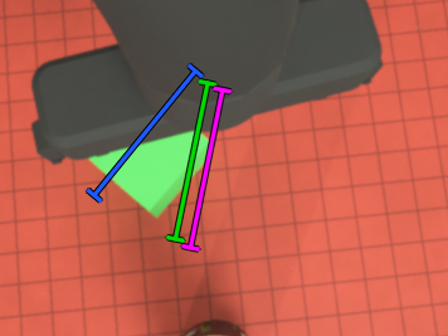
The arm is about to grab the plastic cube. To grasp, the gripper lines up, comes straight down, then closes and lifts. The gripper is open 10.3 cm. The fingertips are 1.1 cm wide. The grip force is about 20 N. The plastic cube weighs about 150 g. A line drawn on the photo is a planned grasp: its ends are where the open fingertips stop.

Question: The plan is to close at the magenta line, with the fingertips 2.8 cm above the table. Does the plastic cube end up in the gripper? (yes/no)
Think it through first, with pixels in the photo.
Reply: Open fingertips: (190, 247) and (222, 89)
Way in: clear.
The fingers overlap it by 2.7 cm from their tips.
They meet a corner or a slope.
That's too steep for friction to hold.
Answer: no
